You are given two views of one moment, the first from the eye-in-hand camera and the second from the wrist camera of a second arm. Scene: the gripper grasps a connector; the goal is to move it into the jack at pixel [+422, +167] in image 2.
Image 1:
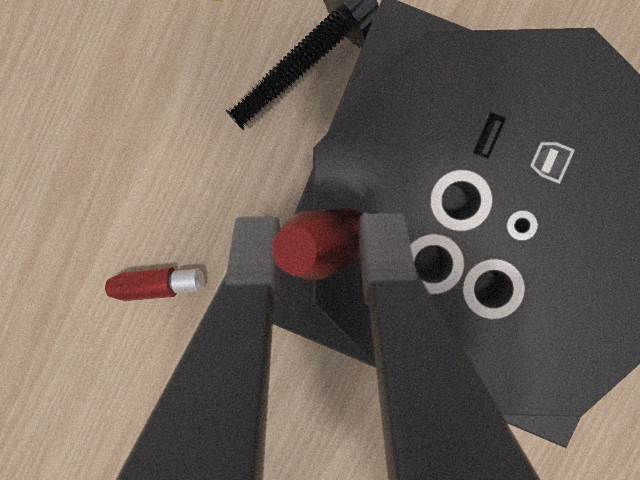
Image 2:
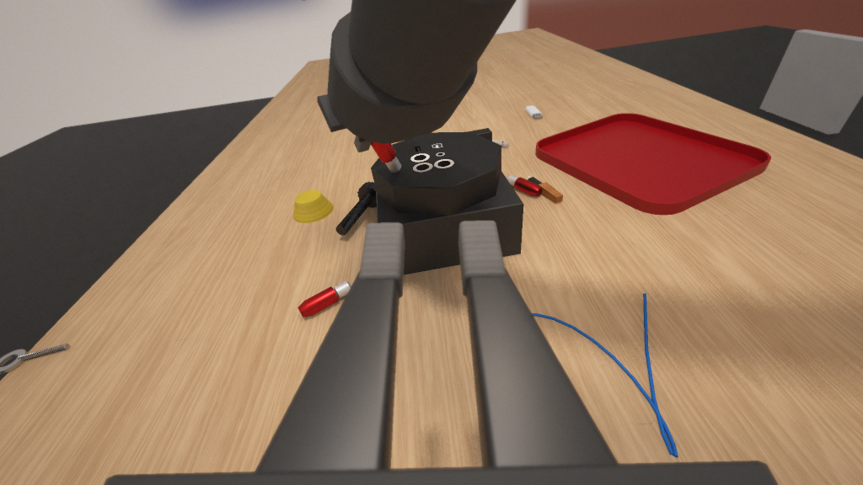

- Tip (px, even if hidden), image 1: (363, 231)
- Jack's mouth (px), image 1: (433, 264)
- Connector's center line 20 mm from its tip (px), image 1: (339, 238)
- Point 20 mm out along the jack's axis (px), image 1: (452, 273)
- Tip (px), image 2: (396, 169)
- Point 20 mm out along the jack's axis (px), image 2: (419, 144)
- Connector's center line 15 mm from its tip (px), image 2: (388, 155)
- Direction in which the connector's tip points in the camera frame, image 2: [0.37, 0.57, 0.73]
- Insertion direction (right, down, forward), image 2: [0.12, 0.78, 0.62]
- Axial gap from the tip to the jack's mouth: 1.6 mm
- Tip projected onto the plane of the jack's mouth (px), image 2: (396, 171)
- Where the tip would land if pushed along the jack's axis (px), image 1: (363, 231)
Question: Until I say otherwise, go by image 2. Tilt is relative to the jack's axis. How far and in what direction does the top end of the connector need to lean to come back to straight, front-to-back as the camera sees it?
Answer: 11° away from the camera
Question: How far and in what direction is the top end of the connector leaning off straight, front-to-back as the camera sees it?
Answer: 11° toward the camera
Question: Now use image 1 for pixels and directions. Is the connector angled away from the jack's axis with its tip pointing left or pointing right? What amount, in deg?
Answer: 20 degrees right
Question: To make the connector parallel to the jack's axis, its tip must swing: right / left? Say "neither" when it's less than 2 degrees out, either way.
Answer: Left
